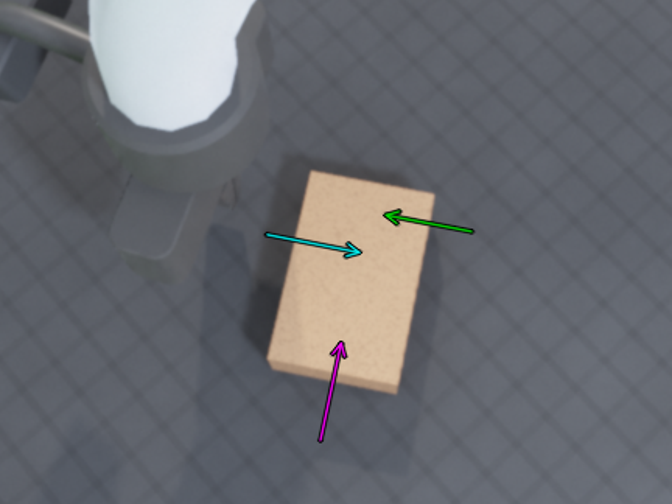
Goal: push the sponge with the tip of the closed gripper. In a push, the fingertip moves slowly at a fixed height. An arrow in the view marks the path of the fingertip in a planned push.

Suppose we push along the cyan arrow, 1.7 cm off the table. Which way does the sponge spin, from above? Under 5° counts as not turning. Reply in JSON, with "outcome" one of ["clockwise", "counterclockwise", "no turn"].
{"outcome": "clockwise"}

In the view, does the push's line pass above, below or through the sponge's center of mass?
Above it

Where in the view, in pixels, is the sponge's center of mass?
[353, 281]

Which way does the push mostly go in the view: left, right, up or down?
right

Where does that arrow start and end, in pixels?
From [266, 234] to [359, 252]
